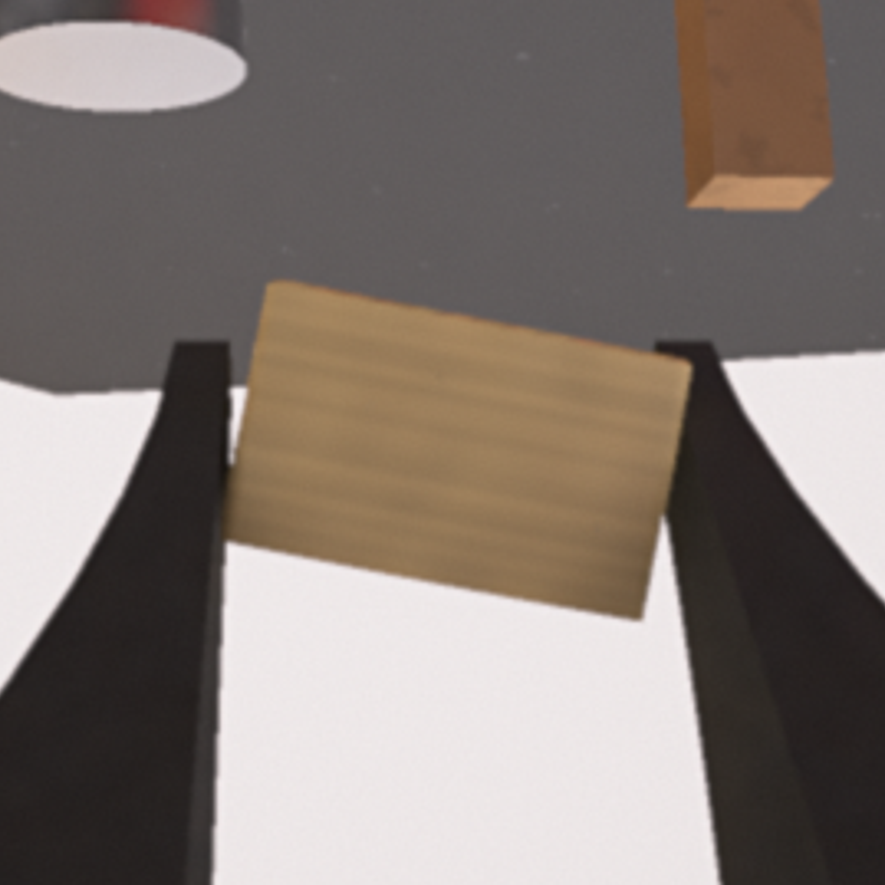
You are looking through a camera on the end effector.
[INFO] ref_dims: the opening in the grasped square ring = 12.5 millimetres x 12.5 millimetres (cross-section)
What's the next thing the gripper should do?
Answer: Swing the grasped square ring's back end 12° to the right, pivoting on its leading end. Move the grasped square ring 23.2 mm to the right and 9.4 mm away from the viewer. Then slide it straight on.
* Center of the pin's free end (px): [758, 193]
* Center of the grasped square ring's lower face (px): [465, 340]
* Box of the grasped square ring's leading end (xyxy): [268, 276, 695, 390]
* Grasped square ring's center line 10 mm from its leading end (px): [440, 472]
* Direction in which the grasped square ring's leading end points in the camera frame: [0.20, -0.97, 0.10]
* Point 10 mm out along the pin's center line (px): [765, 315]
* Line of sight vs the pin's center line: 76°
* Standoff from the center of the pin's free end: 12.8 mm
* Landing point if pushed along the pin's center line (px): [462, 174]
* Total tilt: 12°
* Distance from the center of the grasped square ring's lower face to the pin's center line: 25.1 mm
